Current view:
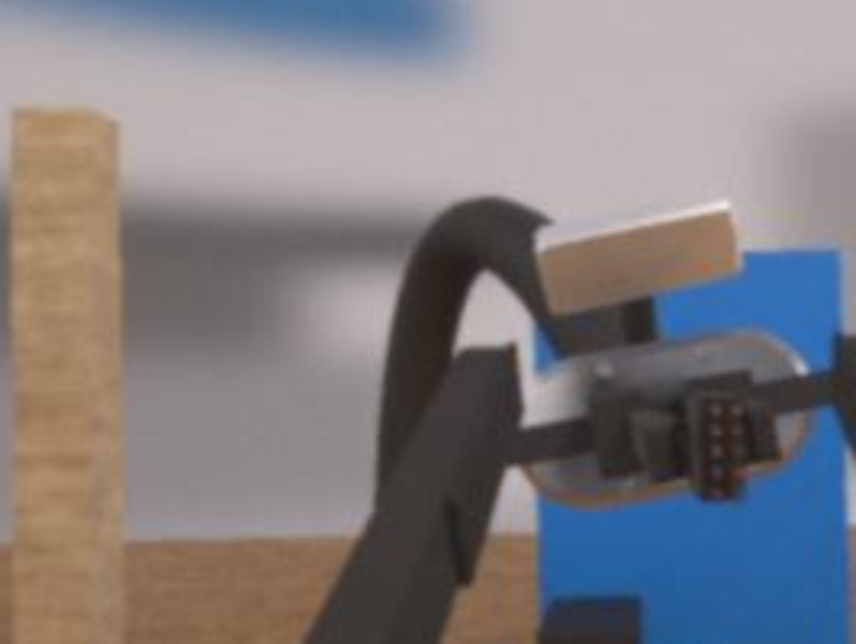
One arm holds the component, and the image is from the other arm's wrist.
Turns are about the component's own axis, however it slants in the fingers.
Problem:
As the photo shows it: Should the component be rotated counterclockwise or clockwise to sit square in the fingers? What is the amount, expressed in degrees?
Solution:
9 degrees counterclockwise
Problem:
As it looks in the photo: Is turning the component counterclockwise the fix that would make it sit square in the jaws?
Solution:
yes
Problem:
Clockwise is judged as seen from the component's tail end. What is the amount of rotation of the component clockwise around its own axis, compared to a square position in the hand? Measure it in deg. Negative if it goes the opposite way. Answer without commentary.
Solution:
-9
